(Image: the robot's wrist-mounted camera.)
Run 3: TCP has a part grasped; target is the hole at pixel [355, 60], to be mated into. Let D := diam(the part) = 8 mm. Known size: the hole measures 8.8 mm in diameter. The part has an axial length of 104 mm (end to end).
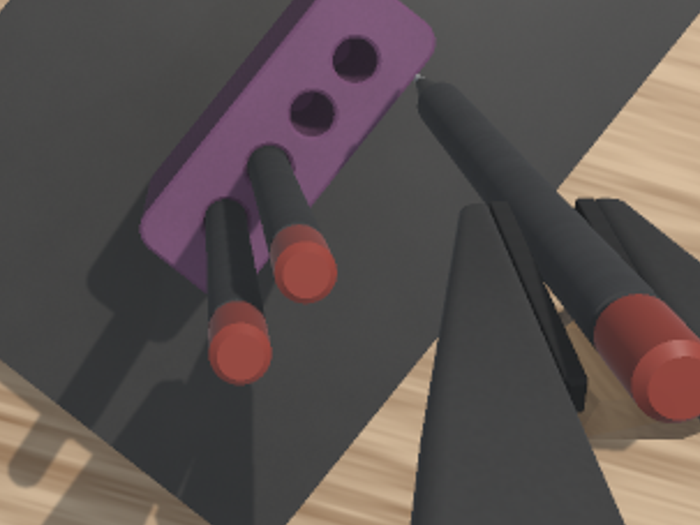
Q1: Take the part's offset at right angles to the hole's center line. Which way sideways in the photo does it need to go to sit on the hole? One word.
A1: left
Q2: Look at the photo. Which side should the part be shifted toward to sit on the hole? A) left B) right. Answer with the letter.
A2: A
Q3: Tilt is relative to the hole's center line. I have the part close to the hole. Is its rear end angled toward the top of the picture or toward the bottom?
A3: Bottom
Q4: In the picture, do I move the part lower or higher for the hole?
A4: Move it higher in the picture.
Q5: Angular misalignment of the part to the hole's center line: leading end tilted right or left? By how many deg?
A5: 1° left
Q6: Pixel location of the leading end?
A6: (416,76)
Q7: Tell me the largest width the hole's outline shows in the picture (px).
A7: 45
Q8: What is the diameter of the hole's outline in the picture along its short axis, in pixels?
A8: 45
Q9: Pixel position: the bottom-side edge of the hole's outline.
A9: (355,83)
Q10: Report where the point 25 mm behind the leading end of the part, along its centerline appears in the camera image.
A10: (450,116)
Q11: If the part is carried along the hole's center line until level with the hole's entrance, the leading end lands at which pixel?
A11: (409,73)
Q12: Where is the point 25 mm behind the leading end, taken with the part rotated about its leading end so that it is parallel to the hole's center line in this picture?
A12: (449,93)
